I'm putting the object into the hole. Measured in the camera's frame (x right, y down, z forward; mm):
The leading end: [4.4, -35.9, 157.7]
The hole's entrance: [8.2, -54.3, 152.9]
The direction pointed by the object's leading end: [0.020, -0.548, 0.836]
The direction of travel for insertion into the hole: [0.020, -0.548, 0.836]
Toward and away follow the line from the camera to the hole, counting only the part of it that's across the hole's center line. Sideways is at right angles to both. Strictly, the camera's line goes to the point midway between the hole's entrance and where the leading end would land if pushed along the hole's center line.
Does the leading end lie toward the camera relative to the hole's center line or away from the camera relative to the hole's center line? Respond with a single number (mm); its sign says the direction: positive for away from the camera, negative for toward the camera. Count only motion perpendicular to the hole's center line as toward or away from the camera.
17.8
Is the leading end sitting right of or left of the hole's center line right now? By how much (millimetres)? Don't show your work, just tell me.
left, 4.9 mm
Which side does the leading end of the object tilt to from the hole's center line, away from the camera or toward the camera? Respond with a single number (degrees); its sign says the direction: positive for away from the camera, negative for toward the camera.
0
